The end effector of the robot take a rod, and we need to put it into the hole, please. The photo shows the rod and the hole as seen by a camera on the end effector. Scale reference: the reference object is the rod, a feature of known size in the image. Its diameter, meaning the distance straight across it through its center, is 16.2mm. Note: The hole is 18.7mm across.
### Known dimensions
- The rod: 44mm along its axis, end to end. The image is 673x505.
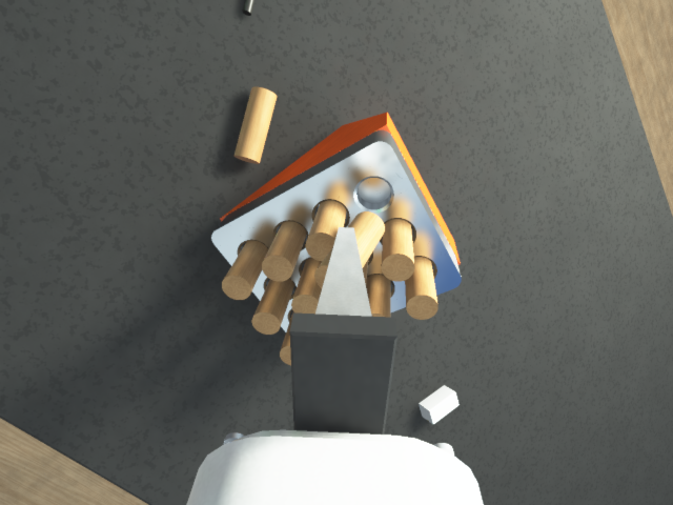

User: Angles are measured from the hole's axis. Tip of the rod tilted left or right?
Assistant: Right
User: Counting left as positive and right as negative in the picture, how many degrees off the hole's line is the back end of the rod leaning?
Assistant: 17.5°
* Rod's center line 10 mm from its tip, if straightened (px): (368, 235)
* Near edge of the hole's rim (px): (375, 178)
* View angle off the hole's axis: 22.9 degrees
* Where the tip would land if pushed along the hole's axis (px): (371, 205)
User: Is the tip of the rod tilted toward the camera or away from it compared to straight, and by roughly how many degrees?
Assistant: Toward the camera, 8.9°
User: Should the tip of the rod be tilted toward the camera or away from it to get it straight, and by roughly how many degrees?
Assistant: Away from the camera, 8.9°
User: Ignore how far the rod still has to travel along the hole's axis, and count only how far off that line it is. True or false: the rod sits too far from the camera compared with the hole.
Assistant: True
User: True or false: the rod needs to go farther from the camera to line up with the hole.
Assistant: False
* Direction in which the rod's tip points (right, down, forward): [0.41, -0.58, 0.70]
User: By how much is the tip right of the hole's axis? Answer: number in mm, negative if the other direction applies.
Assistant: -0.8
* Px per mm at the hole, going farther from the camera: 1.7
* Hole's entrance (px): (373, 195)
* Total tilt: 19.6 degrees
